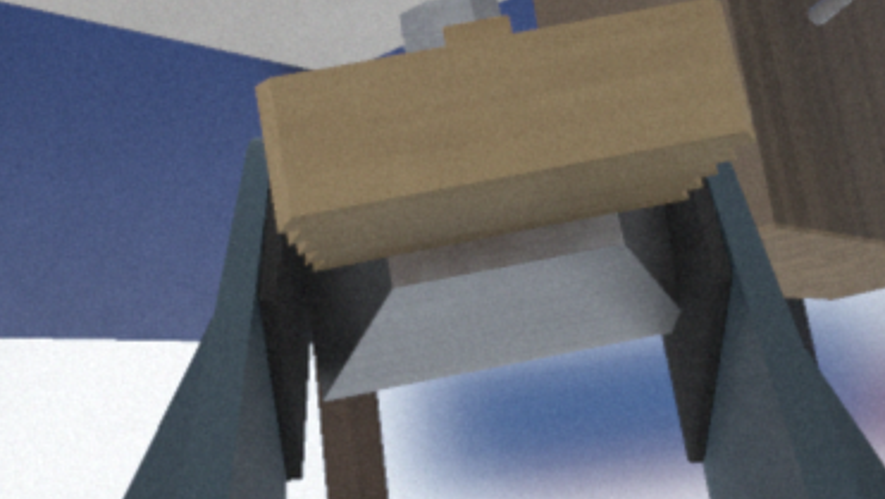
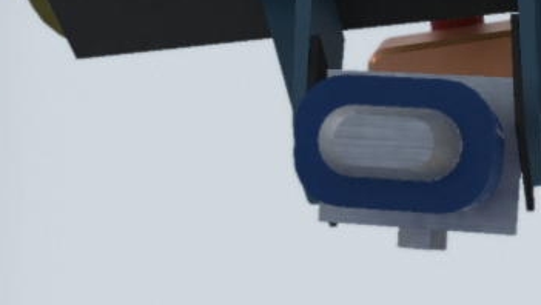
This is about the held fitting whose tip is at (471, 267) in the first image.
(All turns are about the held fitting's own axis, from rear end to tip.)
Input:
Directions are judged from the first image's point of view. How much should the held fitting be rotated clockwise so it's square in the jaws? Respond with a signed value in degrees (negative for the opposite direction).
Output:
8

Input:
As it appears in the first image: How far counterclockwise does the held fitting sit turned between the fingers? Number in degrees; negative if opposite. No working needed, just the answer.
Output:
8

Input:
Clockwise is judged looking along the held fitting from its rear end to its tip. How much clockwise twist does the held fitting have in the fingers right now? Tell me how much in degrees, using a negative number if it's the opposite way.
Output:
-8

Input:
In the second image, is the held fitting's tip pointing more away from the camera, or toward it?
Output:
toward
